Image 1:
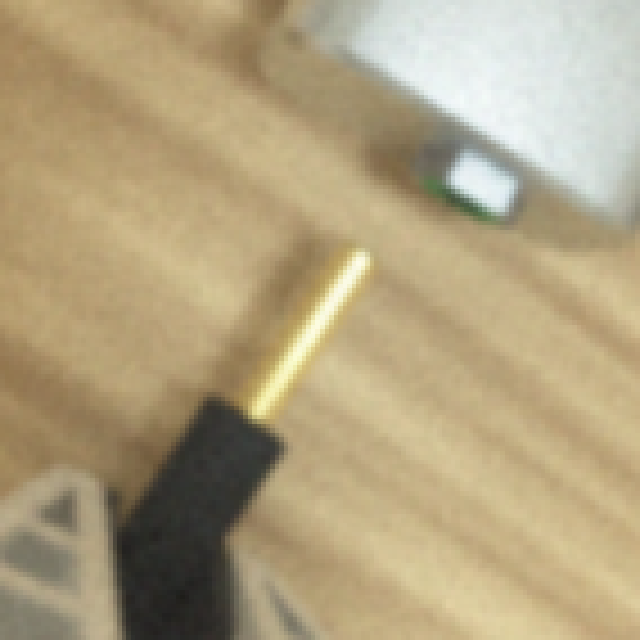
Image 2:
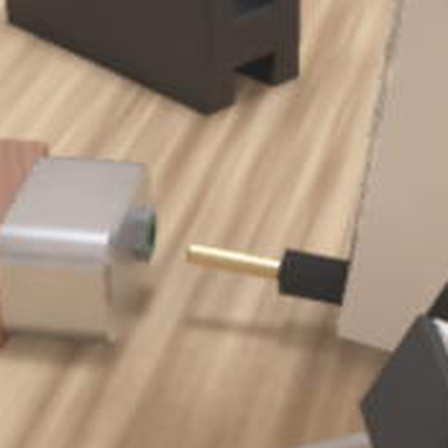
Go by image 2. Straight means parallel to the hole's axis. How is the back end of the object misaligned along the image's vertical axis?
Tilted down
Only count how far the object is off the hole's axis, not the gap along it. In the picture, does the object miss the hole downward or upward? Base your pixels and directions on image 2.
It misses downward in the picture.
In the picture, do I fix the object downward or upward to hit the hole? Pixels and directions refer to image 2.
Fix it upward in the picture.
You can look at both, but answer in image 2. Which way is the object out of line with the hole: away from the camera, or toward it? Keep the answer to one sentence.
It is out of line toward the camera.
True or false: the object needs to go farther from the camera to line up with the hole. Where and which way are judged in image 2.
True
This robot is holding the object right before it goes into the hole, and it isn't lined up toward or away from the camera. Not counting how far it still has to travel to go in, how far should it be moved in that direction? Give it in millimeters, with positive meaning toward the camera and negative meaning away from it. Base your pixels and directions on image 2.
-4.6 mm
